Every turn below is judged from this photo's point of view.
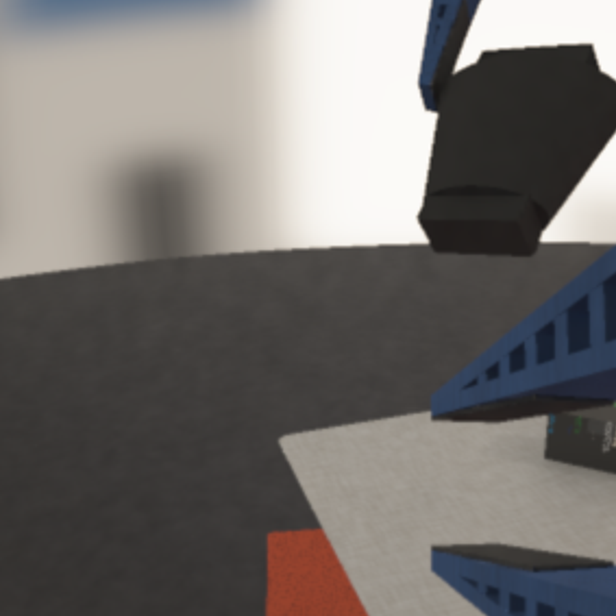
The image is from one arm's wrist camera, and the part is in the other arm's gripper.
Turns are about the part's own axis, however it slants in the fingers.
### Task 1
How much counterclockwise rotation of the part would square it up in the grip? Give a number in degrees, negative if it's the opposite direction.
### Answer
-16.7
